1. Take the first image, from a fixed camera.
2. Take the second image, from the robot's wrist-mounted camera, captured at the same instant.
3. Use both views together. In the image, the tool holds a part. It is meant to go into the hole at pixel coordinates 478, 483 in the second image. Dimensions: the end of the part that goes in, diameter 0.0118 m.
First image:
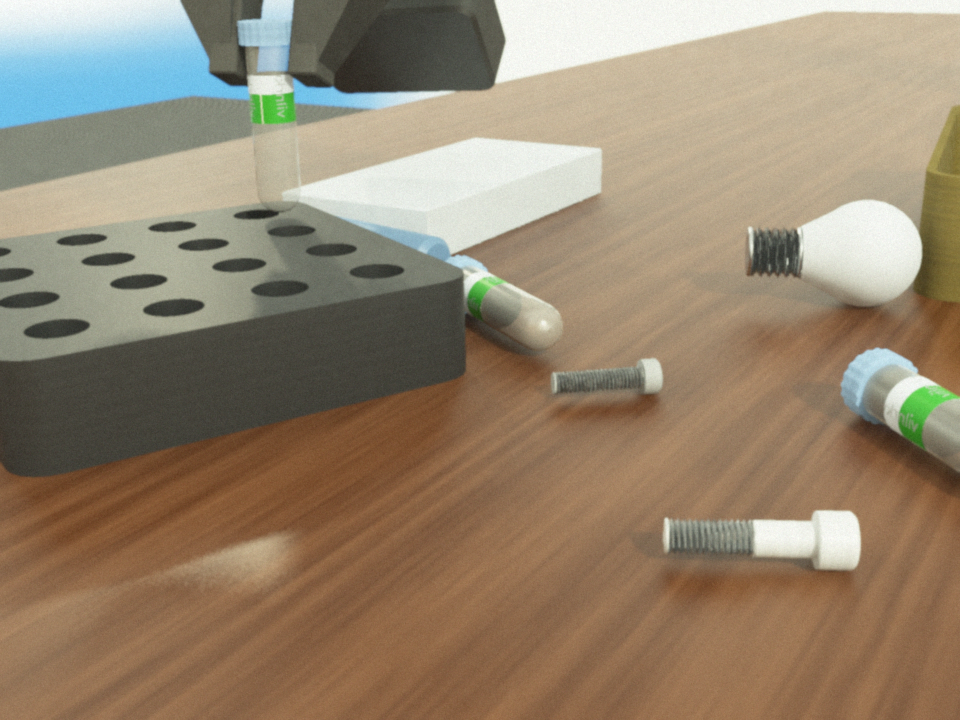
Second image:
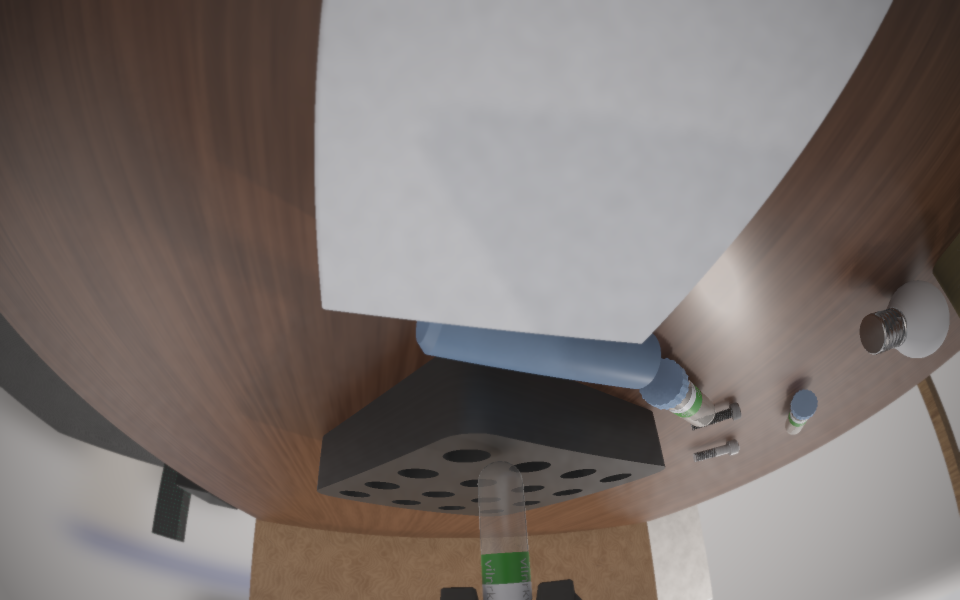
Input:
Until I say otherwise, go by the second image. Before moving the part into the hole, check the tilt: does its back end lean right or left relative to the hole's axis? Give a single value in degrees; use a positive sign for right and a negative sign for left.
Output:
0

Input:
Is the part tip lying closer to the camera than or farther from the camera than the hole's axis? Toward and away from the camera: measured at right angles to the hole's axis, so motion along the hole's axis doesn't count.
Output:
Closer

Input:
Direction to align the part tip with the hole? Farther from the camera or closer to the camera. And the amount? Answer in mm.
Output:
32 mm farther

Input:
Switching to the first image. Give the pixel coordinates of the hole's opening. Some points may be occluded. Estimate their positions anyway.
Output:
(203, 244)

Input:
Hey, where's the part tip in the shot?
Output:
(280, 211)

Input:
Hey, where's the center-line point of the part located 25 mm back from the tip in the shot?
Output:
(273, 120)

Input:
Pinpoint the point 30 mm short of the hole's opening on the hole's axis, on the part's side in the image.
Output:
(191, 124)

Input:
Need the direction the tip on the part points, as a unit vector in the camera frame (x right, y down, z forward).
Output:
[0.02, 0.94, 0.34]

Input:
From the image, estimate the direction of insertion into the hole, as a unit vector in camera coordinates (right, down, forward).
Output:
[0.02, 0.94, 0.34]

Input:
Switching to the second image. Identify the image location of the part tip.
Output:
(499, 462)

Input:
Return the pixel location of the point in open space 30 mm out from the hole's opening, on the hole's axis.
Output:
(482, 569)

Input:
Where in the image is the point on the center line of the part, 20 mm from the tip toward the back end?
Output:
(503, 535)

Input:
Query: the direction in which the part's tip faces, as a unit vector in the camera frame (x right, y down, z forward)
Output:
[-0.04, -0.78, 0.62]

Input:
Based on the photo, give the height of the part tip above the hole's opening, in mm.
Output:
2

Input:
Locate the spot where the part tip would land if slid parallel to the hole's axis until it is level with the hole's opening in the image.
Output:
(498, 456)

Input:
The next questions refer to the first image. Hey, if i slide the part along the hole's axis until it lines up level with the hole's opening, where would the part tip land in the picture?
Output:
(281, 217)
